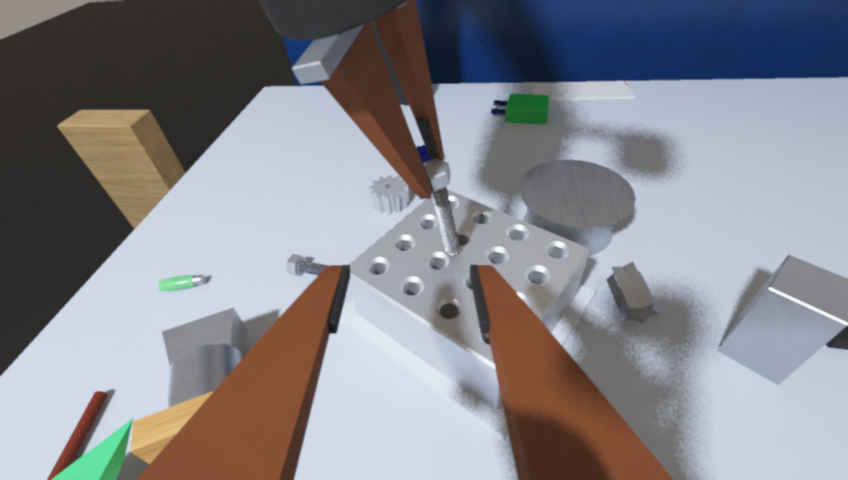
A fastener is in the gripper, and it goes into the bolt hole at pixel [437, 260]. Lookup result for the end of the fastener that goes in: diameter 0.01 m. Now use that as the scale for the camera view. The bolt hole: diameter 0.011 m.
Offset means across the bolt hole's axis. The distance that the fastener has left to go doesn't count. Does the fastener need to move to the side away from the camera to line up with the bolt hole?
No
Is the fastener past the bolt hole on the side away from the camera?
Yes
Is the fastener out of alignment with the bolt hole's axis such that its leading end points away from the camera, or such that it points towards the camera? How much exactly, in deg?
3.4° away
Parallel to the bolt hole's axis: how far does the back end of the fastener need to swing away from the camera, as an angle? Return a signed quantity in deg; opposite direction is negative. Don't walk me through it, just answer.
3.4
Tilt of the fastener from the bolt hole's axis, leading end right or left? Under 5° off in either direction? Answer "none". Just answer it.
Right
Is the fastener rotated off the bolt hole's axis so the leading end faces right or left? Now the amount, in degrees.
8.4° right
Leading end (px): [452, 249]
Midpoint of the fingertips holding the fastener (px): [433, 178]
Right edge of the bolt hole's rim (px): [446, 260]
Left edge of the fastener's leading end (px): [445, 250]
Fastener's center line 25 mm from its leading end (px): [446, 222]
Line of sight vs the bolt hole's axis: 42.9°
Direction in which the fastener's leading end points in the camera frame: [0.22, 0.66, 0.72]
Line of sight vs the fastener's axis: 41.4°
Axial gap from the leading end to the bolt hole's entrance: 2 mm
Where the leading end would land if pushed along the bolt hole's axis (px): [452, 251]
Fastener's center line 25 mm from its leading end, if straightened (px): [452, 220]
